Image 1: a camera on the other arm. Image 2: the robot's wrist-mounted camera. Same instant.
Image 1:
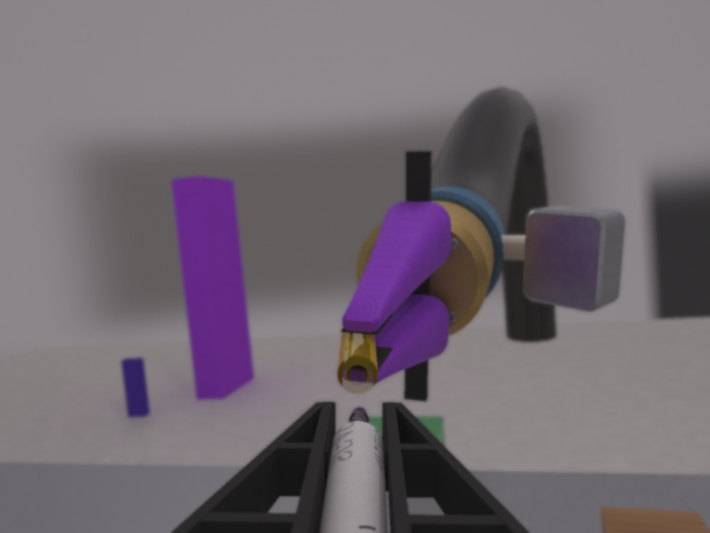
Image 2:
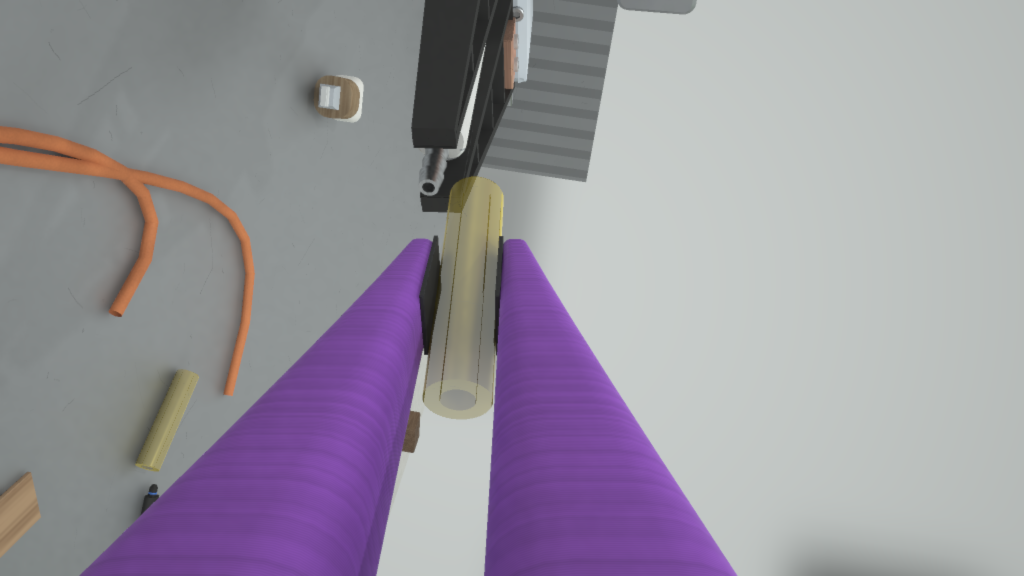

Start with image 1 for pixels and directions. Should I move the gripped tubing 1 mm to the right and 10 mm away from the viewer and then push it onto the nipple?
Not yet. Swing the gripped tubing's rear end 2 degrees away from the viewer, pivoting on its leading end. Then make that move, and push it straight on.

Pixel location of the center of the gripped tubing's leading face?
[357, 375]

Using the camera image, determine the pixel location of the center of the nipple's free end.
[359, 414]

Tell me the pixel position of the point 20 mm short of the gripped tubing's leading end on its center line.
[357, 349]

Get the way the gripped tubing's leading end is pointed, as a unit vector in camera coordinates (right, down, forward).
[-0.01, 0.18, -0.98]

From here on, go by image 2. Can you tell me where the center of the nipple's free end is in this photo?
[428, 187]

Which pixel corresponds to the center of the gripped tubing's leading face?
[476, 197]

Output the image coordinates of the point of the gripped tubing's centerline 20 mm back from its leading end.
[470, 268]

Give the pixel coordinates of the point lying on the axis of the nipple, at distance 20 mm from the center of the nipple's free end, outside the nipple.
[412, 255]

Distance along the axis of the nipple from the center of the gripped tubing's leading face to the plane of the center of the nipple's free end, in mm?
2 mm

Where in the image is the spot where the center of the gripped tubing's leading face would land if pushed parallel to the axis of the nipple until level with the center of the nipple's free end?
[477, 191]

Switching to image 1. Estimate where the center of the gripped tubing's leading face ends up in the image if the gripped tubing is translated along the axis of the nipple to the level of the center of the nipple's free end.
[357, 377]
